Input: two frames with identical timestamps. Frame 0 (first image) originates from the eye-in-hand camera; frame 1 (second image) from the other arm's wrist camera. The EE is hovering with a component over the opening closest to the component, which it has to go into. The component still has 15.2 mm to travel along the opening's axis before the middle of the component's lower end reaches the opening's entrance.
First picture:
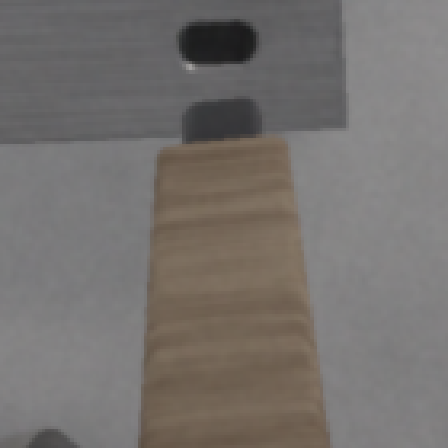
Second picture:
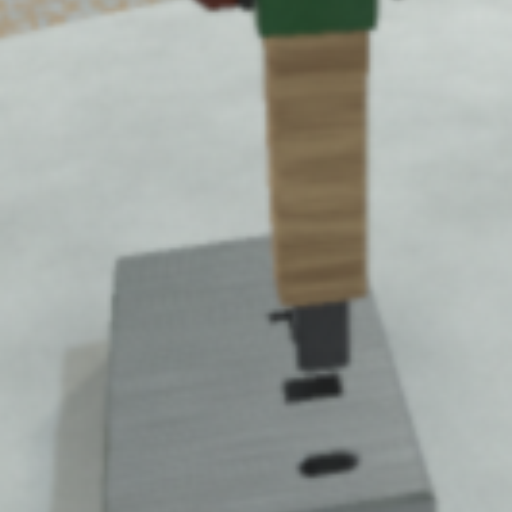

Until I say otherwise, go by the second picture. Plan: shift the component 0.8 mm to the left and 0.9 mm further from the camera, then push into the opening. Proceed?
Not yet. That move goes the wrong way. Swing the component's rear end 3 degrees to the left, pivoting on its leading end. Shift the component 0.8 mm to the left and 0.9 mm nearer to the camera. Then push it straight in.
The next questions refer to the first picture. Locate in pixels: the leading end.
(222, 117)
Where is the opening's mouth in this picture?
(217, 45)
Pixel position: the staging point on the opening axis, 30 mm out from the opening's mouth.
(204, 235)
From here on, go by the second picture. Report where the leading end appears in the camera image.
(323, 363)
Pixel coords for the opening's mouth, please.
(327, 462)
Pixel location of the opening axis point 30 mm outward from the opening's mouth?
(306, 264)
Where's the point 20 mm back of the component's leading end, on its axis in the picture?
(318, 219)
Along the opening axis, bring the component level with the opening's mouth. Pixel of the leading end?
(333, 457)
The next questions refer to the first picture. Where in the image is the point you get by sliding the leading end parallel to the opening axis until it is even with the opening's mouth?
(226, 36)
